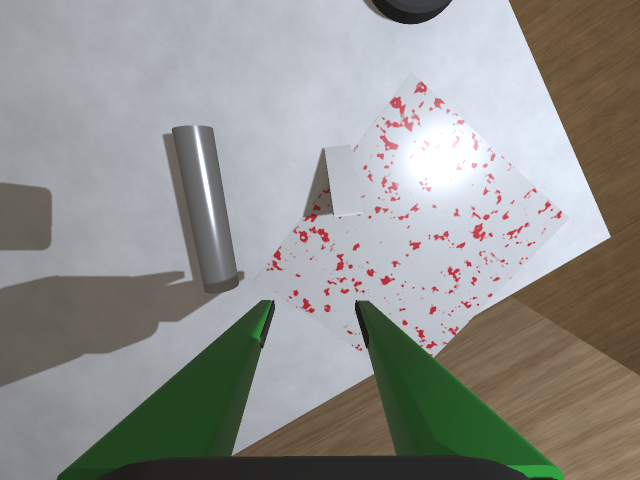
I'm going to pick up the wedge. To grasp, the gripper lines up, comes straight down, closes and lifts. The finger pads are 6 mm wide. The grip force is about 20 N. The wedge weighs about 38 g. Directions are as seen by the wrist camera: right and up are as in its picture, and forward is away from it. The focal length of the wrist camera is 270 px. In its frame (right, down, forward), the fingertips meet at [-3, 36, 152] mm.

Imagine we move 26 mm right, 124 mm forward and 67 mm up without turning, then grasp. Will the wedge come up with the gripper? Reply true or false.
true

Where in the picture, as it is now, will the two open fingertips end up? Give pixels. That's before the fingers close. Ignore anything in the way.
[321, 209] and [365, 209]

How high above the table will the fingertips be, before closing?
11 mm
